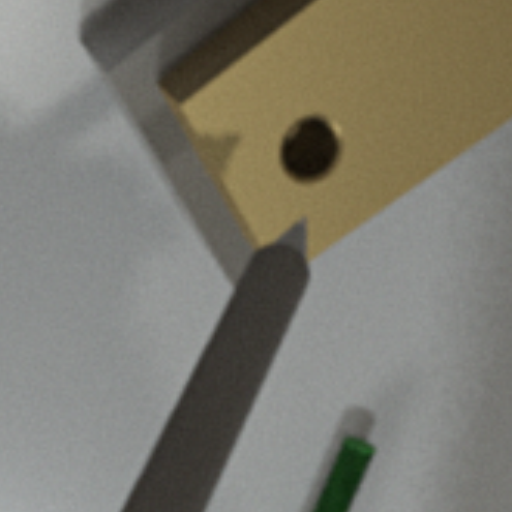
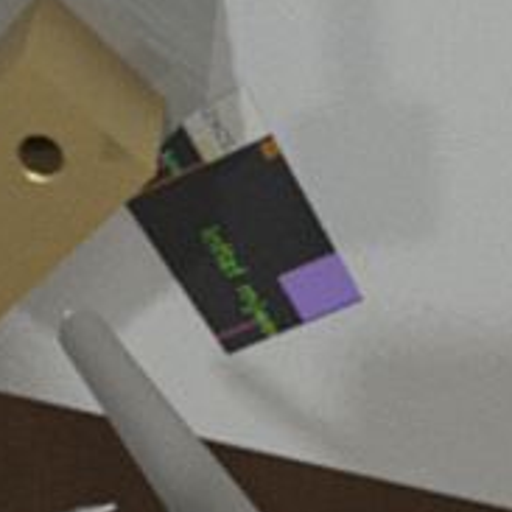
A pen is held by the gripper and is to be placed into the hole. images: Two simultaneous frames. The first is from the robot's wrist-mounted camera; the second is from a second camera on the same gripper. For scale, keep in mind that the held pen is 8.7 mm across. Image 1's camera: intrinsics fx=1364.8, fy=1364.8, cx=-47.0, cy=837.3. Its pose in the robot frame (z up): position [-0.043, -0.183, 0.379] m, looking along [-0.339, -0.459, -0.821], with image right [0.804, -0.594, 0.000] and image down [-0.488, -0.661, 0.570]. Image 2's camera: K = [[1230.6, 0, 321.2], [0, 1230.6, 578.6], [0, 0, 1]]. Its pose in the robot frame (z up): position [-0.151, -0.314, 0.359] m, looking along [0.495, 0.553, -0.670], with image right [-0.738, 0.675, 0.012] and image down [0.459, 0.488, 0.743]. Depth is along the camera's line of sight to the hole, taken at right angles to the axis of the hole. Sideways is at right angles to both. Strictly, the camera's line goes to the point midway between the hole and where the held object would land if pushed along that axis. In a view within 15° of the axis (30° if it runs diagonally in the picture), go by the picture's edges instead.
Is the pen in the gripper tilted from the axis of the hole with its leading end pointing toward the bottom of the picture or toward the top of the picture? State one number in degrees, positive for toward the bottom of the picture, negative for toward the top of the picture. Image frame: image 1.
-17
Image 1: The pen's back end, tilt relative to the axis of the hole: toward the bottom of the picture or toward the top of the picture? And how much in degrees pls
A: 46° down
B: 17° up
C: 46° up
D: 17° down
D
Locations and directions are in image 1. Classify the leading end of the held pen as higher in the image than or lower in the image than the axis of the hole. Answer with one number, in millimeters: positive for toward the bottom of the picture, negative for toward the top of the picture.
0.5
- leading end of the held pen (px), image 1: (304, 219)
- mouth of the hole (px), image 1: (311, 149)
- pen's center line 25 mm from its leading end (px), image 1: (260, 310)
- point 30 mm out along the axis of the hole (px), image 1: (351, 179)
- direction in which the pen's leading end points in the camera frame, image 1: [0.38, -0.74, 0.56]
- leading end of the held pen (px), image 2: (67, 312)
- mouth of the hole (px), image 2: (40, 158)
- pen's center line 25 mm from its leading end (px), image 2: (94, 350)
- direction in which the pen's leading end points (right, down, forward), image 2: [-0.36, -0.43, 0.83]
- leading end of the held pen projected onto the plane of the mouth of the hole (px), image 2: (101, 149)
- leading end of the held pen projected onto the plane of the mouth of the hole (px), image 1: (233, 152)
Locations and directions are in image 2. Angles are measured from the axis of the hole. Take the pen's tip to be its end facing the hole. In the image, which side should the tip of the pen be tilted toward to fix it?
Right
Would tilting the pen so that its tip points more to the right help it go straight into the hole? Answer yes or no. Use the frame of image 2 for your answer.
yes
